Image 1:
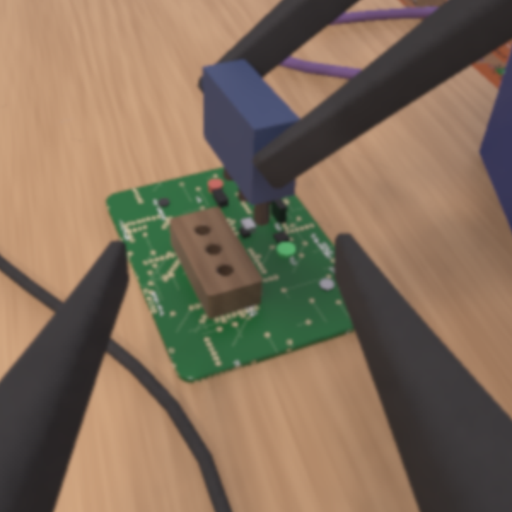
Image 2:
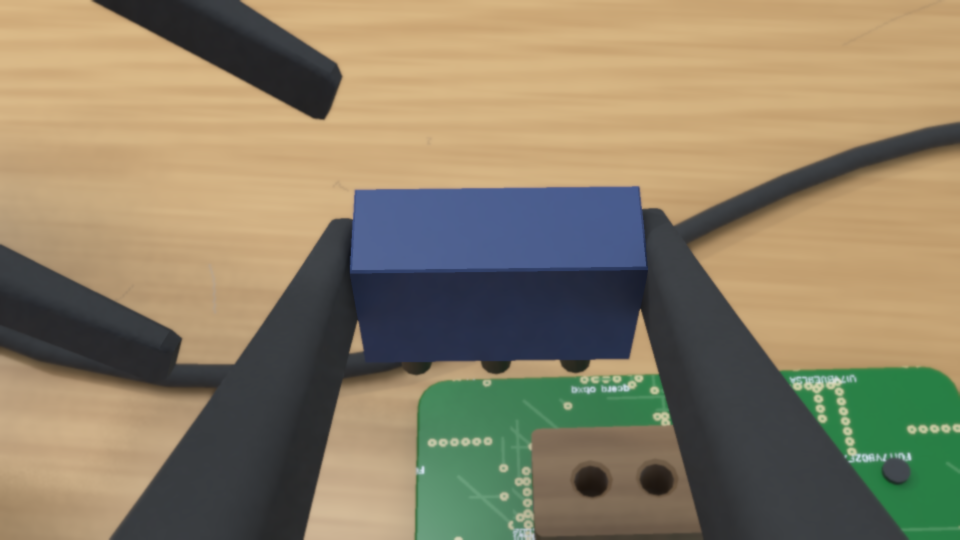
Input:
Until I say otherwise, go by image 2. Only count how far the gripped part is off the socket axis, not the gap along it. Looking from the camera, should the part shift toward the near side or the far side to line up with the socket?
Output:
Far side
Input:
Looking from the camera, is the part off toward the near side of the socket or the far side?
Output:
Near side
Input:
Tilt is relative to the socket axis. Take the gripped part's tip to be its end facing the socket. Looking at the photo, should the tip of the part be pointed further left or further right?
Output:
It should be pointed further right.
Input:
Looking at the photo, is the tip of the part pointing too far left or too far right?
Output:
It's pointing too far left.
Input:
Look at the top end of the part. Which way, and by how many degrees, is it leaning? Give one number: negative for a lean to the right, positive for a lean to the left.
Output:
-2°
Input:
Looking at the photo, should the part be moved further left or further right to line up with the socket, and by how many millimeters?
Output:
Further right, 28 mm
